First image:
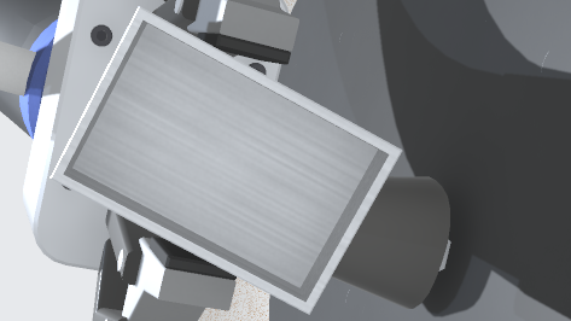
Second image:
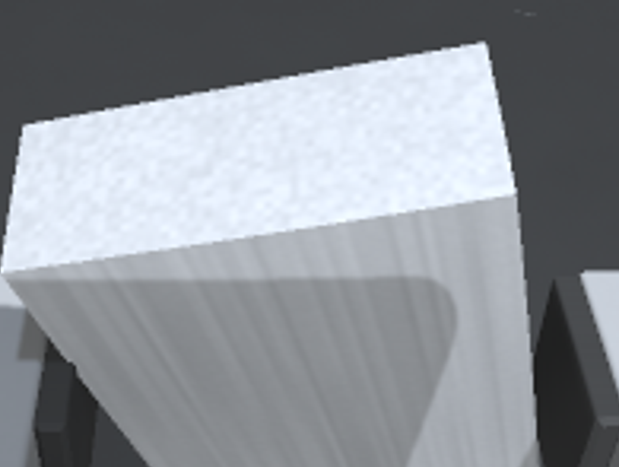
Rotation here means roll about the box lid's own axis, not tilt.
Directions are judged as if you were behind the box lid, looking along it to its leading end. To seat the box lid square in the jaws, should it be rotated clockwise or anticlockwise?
Clockwise
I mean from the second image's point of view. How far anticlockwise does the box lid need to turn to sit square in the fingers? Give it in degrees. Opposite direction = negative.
-15
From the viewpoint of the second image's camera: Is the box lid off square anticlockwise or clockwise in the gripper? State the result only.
Anticlockwise
